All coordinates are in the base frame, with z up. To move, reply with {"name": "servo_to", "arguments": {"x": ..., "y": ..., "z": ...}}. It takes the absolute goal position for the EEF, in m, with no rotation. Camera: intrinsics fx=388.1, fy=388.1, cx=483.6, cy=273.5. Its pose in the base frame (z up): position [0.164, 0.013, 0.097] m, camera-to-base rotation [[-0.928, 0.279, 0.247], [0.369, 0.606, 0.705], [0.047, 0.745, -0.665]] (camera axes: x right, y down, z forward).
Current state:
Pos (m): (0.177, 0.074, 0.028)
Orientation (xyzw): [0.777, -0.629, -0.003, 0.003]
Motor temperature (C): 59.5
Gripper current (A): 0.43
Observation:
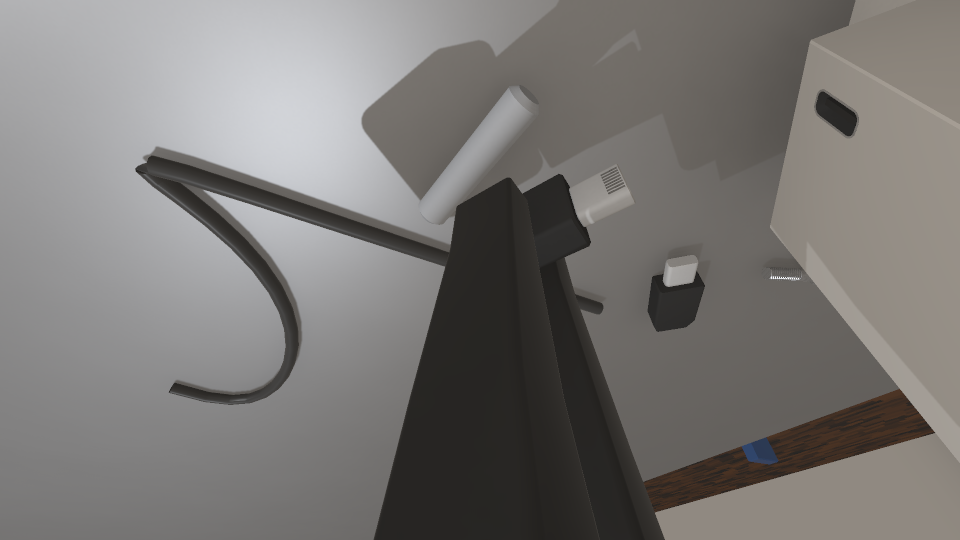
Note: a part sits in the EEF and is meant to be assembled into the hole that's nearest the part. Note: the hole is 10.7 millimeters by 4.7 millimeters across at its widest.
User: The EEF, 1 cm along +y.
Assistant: {"name": "servo_to", "arguments": {"x": 0.177, "y": 0.084, "z": 0.028}}
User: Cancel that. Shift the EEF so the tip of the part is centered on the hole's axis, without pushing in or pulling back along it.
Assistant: {"name": "servo_to", "arguments": {"x": 0.177, "y": 0.074, "z": 0.028}}
